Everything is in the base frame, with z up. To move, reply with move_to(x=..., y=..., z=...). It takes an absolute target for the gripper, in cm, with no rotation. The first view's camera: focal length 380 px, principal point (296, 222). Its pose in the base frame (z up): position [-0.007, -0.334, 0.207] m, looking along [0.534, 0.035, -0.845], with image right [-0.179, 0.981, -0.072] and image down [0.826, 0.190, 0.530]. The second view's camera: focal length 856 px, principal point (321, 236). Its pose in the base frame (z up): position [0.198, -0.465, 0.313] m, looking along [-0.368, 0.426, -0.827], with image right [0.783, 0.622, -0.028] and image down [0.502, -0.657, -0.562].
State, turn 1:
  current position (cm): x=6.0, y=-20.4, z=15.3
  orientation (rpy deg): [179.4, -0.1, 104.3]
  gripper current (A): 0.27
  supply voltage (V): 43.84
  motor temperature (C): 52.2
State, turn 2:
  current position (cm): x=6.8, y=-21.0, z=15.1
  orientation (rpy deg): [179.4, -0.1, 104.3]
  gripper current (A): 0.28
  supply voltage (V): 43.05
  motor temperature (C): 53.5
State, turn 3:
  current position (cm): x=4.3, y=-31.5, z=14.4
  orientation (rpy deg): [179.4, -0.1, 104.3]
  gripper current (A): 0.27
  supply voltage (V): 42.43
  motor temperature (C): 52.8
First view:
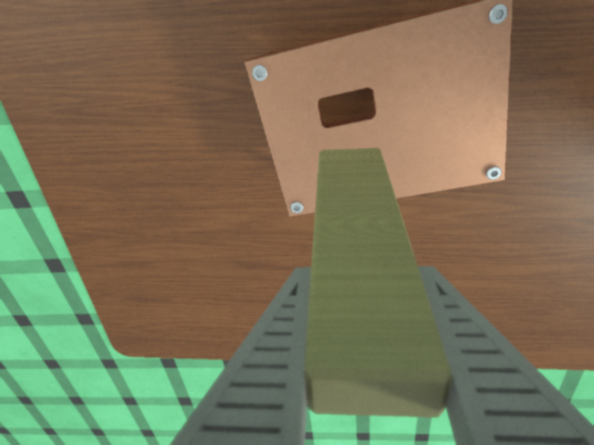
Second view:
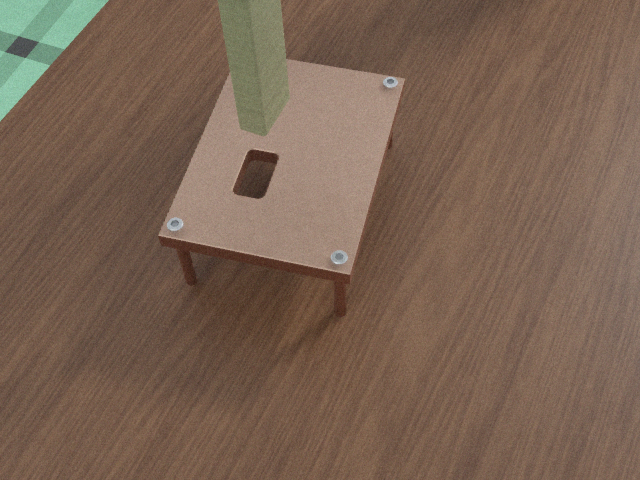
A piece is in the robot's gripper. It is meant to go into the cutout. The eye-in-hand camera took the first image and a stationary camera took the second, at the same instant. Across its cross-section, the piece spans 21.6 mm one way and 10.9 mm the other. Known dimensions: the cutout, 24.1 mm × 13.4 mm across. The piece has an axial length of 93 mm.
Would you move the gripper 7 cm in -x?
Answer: move_to(x=-2.7, y=-31.5, z=14.4)
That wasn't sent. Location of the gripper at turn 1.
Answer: x=6.0, y=-20.4, z=15.3
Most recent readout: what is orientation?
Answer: [179.4, -0.1, 104.3]
